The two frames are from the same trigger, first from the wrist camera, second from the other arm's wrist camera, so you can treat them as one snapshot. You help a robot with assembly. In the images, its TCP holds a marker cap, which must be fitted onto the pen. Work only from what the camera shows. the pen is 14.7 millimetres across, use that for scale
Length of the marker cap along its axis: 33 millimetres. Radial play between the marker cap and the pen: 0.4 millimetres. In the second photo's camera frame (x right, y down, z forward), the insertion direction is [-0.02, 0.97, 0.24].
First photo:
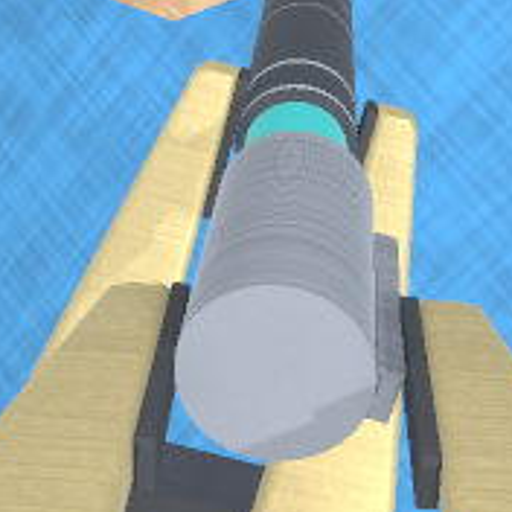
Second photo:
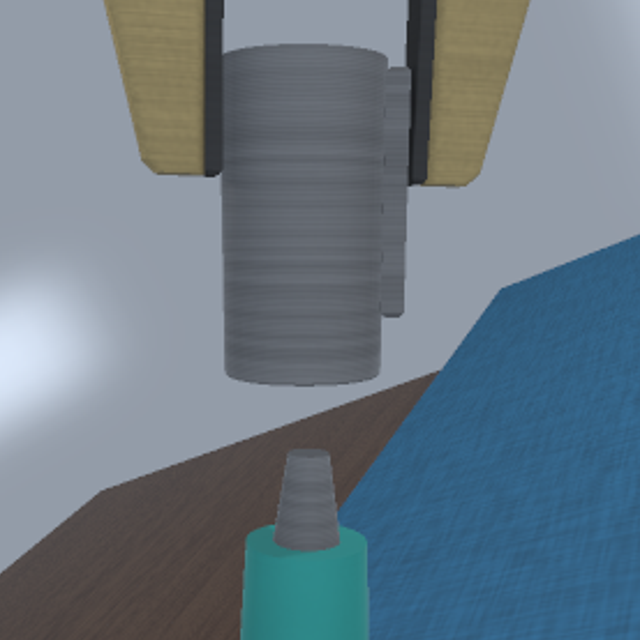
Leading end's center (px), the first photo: (295, 200)
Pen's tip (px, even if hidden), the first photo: (289, 231)
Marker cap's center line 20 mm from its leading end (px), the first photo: (284, 294)
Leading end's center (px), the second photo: (302, 373)
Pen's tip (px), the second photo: (308, 452)
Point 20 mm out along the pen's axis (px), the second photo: (313, 261)
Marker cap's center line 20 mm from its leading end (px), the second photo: (302, 189)
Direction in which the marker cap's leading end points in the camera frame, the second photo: [0.00, 0.97, 0.25]
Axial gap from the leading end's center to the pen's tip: 7.4 mm
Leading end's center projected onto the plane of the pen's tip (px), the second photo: (301, 437)
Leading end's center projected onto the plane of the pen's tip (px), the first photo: (297, 172)

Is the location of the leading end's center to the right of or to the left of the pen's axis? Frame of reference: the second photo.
Left

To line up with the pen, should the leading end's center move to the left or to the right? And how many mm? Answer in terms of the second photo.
0.9 mm right

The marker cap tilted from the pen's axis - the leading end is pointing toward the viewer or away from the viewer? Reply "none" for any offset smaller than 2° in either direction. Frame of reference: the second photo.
none

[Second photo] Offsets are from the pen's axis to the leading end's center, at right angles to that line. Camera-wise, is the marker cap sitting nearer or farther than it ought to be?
farther

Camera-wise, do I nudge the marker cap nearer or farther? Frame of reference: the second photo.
nearer

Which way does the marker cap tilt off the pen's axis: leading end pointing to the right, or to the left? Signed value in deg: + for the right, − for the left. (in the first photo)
+1
